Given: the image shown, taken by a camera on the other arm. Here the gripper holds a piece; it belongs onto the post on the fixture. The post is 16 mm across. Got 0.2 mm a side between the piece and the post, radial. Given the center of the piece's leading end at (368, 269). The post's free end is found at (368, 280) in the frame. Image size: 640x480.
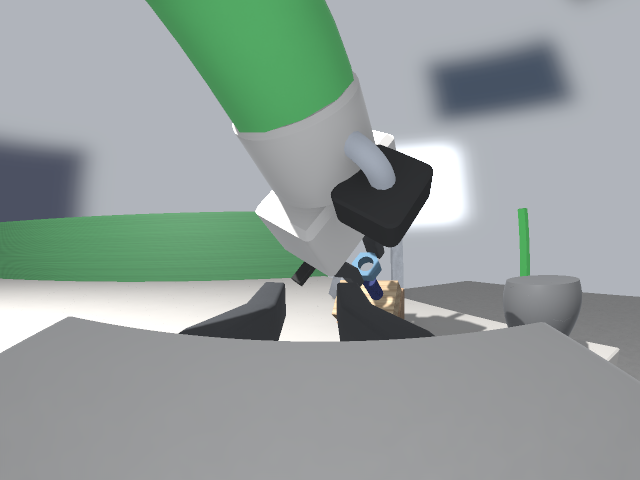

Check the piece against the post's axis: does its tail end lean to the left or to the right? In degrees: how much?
3° right
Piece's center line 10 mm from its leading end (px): (366, 265)

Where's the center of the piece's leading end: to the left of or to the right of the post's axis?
Right

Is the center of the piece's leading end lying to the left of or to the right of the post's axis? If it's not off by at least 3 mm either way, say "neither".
Right
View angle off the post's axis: 34°
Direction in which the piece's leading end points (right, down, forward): [0.31, 0.52, 0.80]
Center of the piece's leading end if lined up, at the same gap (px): (364, 273)
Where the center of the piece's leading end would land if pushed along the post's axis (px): (371, 276)

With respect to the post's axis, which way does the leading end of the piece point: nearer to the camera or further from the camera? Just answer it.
Further
